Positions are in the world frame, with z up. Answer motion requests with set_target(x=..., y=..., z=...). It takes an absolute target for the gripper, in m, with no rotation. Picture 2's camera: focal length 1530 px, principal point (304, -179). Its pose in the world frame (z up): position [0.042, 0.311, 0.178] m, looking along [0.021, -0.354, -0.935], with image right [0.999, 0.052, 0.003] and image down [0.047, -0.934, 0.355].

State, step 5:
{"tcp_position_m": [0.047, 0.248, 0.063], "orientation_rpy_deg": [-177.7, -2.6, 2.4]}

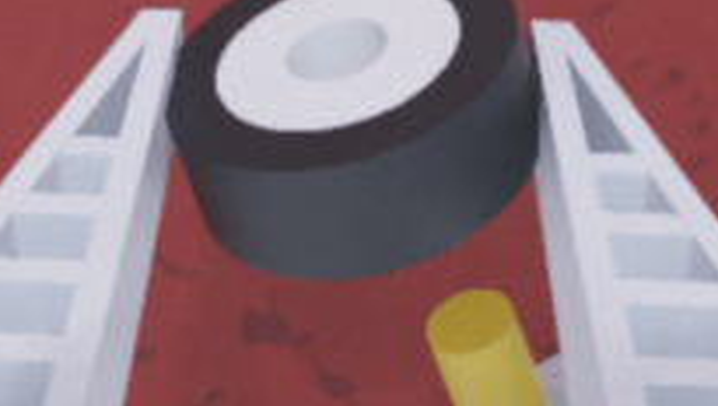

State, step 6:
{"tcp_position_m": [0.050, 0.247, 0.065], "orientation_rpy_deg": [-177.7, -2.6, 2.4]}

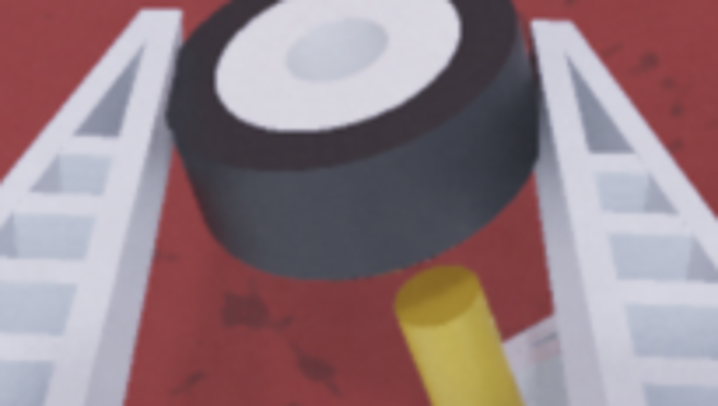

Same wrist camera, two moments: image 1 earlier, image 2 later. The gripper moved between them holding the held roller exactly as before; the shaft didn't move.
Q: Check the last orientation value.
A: [-177.7, -2.6, 2.4]

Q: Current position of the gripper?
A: [0.050, 0.247, 0.065]

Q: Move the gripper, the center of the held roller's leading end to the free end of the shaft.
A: set_target(x=0.057, y=0.233, z=0.063)
